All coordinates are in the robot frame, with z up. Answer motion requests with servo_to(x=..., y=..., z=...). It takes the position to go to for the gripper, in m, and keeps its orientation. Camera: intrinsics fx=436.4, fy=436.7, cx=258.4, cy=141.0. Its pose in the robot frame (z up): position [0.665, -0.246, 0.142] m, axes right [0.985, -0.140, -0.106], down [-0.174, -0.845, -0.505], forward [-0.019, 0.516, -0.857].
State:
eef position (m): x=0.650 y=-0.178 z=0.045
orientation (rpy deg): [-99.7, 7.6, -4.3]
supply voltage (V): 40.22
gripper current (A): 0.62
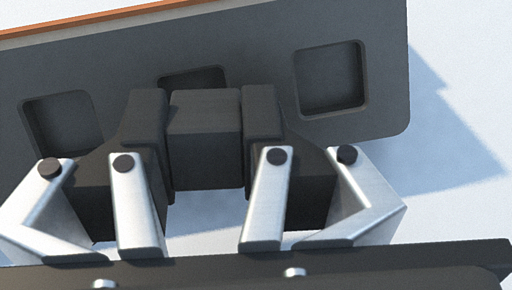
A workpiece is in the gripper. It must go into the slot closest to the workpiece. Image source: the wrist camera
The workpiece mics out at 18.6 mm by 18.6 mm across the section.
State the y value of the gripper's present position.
-0.178 m
